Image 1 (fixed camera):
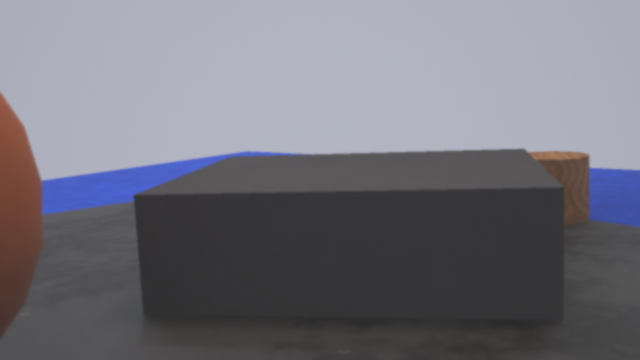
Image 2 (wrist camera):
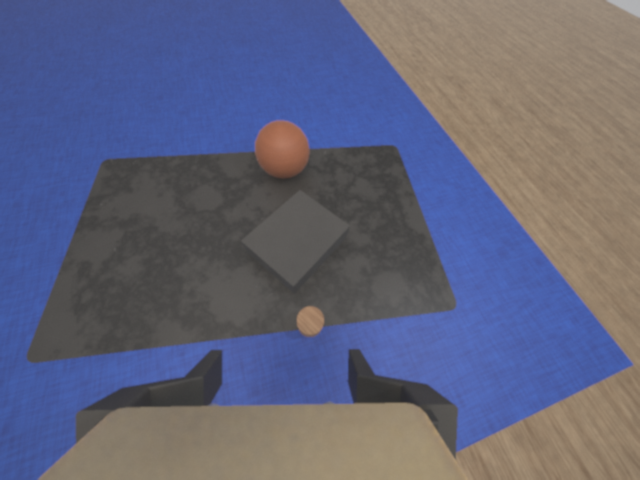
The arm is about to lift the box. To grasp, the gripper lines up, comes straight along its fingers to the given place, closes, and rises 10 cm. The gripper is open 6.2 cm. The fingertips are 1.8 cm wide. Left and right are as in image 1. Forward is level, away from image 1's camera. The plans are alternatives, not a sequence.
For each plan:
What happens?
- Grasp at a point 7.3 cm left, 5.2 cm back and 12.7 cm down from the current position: It slips out as the fingers close.
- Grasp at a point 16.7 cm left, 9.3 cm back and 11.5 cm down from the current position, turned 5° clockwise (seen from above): It slips out as the fingers close.
